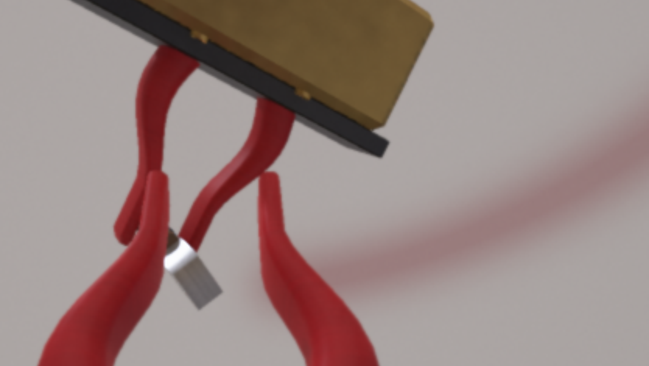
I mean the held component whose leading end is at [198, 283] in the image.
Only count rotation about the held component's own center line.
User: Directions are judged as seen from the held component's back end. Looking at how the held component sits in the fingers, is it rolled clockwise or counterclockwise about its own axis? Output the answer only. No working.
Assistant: Counterclockwise

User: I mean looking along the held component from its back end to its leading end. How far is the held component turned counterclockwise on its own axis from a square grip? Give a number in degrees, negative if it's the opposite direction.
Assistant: 31

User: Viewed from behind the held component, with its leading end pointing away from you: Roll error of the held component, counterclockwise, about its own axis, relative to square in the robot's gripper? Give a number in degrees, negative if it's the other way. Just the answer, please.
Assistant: 31

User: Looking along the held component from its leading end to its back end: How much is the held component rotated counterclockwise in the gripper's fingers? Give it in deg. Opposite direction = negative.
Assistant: -31
